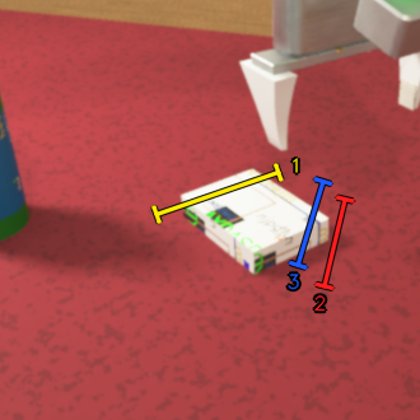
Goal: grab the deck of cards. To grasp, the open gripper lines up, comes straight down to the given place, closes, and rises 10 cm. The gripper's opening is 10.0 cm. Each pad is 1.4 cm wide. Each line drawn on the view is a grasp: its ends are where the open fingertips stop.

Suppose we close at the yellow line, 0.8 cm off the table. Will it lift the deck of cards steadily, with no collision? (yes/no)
yes
